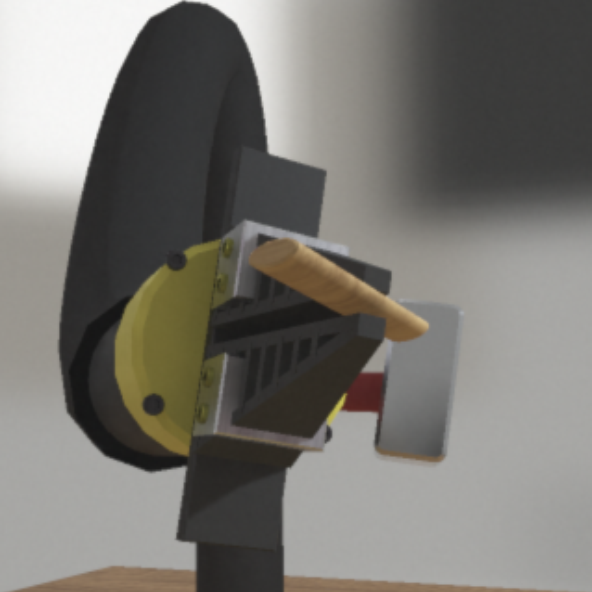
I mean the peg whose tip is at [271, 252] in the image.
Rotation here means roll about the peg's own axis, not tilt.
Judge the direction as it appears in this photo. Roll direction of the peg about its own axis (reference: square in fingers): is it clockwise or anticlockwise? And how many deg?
13° anticlockwise
